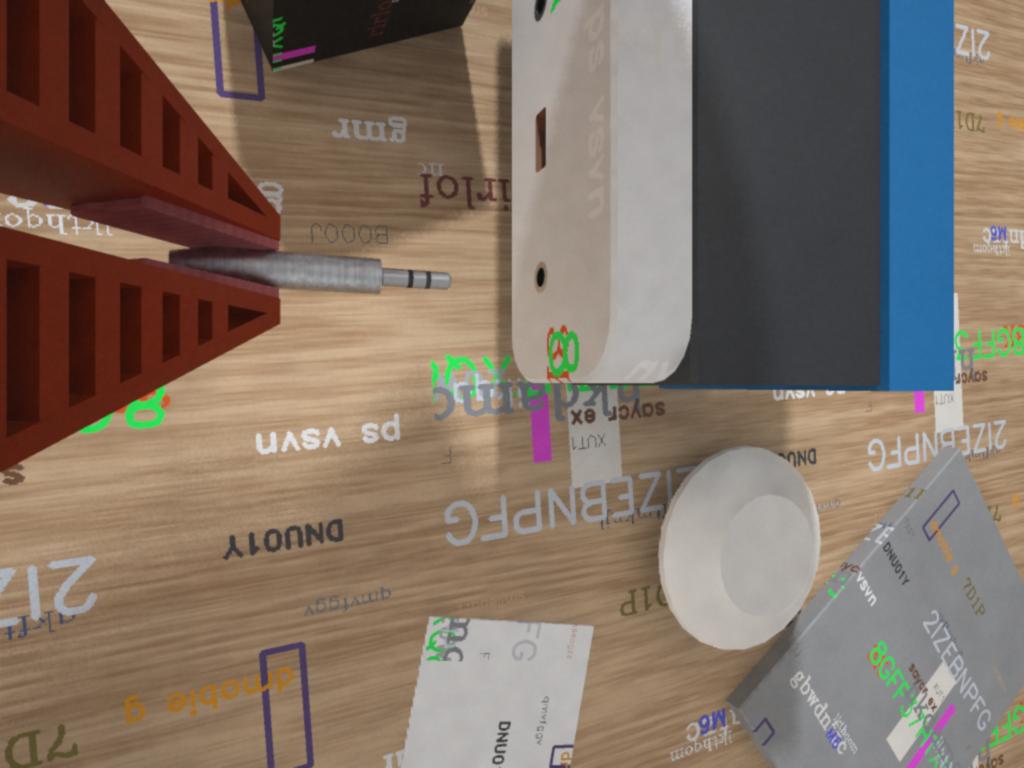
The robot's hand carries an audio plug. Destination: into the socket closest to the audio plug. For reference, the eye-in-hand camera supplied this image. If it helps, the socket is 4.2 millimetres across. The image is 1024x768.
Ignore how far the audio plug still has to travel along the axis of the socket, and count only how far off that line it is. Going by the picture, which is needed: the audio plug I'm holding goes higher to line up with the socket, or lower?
higher

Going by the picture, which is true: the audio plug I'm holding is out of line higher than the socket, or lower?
lower

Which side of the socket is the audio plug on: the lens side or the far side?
the lens side

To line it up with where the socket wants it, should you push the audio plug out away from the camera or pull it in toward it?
Push out

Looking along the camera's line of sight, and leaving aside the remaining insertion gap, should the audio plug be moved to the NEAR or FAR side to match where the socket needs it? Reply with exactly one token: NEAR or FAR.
FAR
